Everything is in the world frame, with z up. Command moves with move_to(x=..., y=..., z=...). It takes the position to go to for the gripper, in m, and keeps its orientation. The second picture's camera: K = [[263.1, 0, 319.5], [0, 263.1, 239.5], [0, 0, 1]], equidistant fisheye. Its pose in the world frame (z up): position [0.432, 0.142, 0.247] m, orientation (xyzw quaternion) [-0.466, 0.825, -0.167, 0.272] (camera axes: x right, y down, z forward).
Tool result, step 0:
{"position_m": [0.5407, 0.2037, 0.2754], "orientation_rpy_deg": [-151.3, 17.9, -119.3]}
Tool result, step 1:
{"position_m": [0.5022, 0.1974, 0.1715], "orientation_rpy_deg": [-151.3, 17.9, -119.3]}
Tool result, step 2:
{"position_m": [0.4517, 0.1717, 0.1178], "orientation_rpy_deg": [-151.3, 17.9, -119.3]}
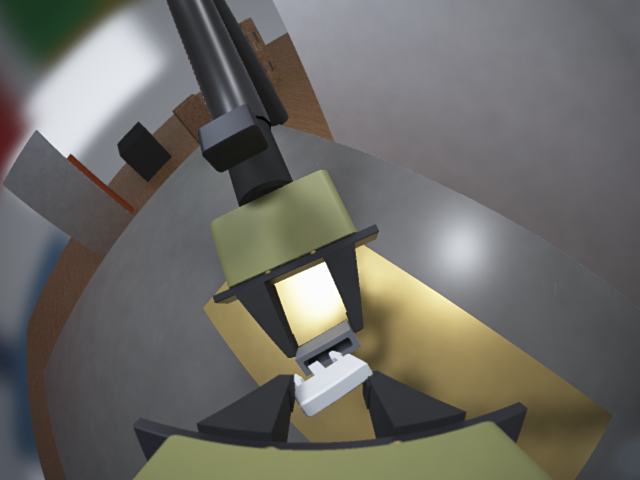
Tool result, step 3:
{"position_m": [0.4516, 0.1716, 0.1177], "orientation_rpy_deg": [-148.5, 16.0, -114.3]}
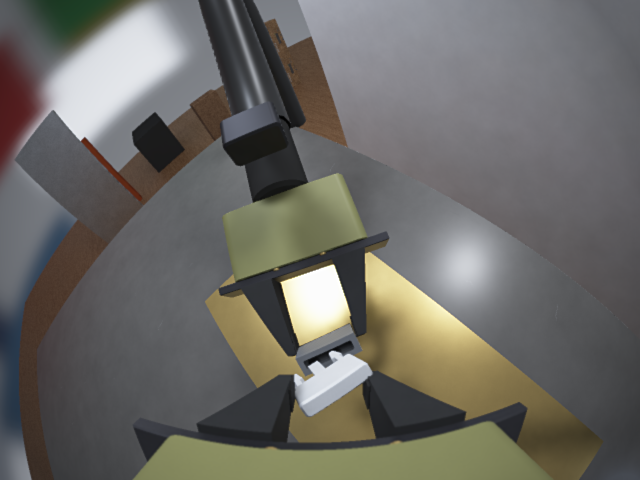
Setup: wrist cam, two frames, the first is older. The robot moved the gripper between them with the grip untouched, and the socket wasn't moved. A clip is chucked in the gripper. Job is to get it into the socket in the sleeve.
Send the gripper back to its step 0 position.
move_to(x=0.5407, y=0.2037, z=0.2754)
